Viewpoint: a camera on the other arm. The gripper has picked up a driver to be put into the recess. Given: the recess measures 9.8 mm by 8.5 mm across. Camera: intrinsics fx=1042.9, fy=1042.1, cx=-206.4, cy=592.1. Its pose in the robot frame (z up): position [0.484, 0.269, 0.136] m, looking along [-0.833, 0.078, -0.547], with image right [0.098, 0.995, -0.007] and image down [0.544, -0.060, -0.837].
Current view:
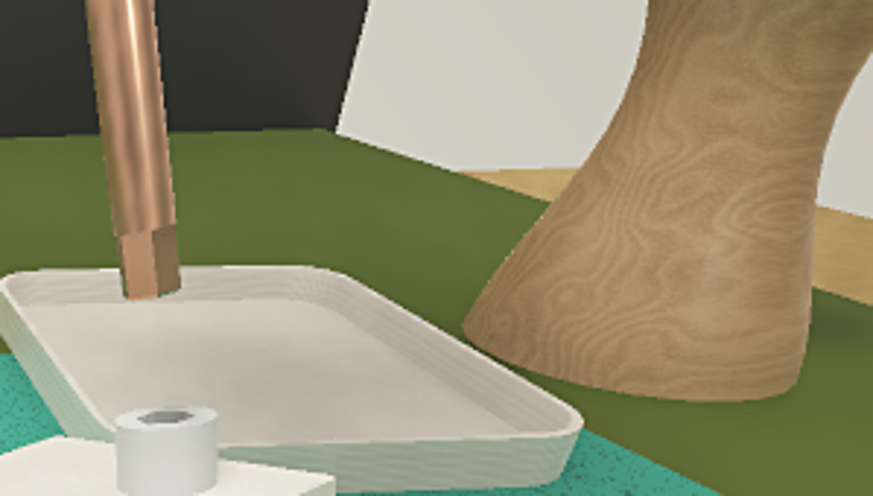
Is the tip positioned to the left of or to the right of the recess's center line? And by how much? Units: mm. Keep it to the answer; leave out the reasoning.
Left, 1.7 mm

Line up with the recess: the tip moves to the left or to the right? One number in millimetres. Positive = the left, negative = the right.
-1.7

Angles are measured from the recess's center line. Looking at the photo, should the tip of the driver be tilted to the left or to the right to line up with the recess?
To the left.

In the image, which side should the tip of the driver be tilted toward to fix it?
Left

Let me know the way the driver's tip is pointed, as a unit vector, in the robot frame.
[0.27, 0.19, -0.94]

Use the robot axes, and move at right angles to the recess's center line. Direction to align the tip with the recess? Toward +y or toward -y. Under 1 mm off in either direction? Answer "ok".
+y

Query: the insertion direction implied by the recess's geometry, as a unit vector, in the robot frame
[0.22, 0.12, -0.97]

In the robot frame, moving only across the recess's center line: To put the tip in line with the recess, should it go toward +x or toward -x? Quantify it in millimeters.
-x, 9.1 mm

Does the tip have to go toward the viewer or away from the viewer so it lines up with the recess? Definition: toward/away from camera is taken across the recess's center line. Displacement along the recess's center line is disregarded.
Away

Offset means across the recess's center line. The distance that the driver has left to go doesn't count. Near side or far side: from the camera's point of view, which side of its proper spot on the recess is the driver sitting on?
Near side

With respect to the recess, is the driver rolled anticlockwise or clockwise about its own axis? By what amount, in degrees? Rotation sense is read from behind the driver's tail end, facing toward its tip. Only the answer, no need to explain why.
Clockwise, 9.1°

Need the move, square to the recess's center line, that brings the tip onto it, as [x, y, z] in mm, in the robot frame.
[-9.1, 5.7, -1.3]
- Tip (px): x=152, y=295
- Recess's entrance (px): x=165, y=417
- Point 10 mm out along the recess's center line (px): x=164, y=359
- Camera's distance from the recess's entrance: 19.3 cm
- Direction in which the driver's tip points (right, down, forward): [0.22, 0.92, 0.31]
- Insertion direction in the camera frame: [0.15, 0.92, 0.36]
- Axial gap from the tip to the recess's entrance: 22.1 mm
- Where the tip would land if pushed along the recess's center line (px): x=155, y=433
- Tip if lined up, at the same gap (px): x=163, y=285
